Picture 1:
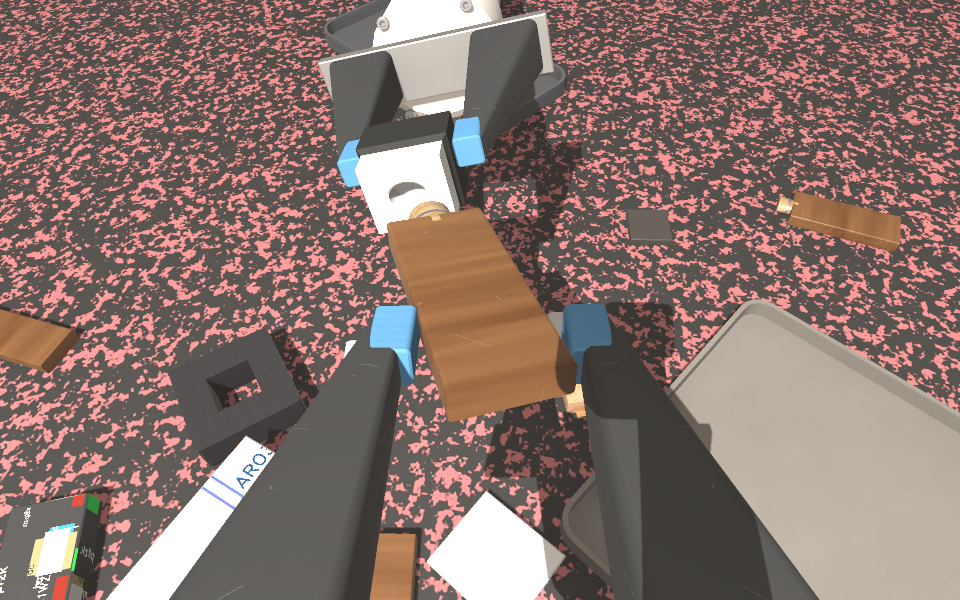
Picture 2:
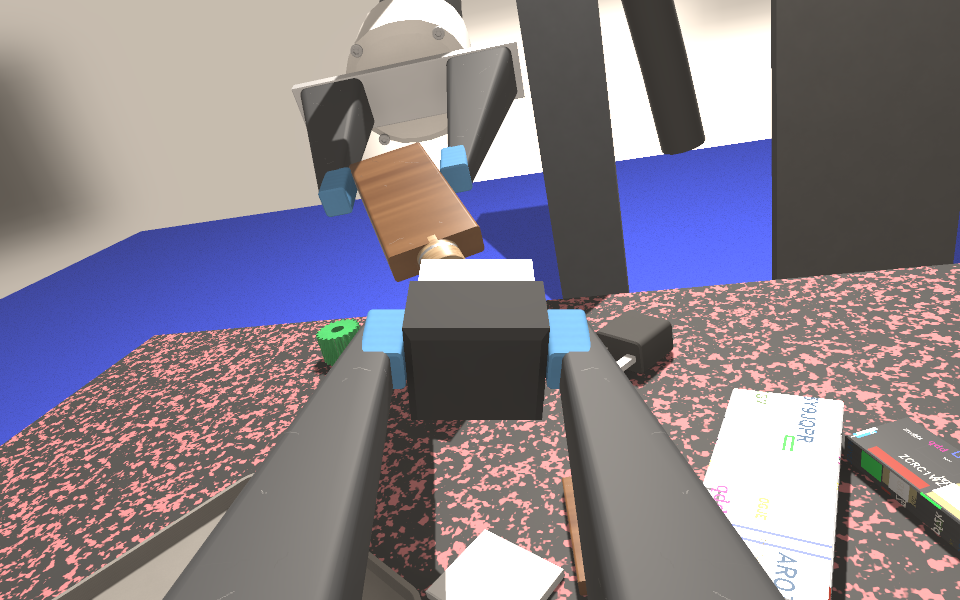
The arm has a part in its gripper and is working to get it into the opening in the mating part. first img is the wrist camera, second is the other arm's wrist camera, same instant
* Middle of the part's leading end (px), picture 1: (428, 214)
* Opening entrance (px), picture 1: (407, 196)
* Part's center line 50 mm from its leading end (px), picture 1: (481, 325)
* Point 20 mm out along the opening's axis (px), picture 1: (398, 235)
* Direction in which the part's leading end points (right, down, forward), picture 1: [-0.29, -0.57, 0.77]
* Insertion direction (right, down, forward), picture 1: [0.04, -0.64, 0.77]
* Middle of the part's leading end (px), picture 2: (446, 270)
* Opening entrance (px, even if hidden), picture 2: (476, 298)
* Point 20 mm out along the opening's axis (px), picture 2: (477, 253)
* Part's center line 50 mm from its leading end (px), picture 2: (401, 188)
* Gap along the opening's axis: 12.1 mm
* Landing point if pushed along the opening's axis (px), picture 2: (444, 298)
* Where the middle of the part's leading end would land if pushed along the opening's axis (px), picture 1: (433, 191)

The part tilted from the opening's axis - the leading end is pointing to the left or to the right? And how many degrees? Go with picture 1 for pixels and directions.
Left, 17 degrees

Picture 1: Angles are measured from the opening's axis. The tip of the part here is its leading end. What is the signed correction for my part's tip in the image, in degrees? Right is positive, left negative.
17°

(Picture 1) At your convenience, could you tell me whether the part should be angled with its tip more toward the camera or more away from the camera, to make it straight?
Toward

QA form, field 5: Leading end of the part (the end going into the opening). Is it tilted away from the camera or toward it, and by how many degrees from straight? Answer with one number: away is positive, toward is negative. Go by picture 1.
8°

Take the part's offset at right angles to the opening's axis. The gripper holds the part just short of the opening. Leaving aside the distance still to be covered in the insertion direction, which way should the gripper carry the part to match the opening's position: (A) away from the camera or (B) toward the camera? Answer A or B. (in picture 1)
A

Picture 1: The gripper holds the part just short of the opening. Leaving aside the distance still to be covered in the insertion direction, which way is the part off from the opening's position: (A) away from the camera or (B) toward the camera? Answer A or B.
B

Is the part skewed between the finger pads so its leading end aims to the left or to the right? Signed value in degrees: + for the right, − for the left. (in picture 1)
-17

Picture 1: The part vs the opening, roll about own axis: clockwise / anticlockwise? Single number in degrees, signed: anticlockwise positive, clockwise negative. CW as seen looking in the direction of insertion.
-12

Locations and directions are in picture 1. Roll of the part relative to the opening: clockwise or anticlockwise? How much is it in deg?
Clockwise, 12 degrees

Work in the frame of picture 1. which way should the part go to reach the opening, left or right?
left

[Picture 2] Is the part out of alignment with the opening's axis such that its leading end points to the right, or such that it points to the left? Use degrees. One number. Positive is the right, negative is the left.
19

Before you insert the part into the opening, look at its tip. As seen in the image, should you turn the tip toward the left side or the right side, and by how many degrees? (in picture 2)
The left side, 19 degrees
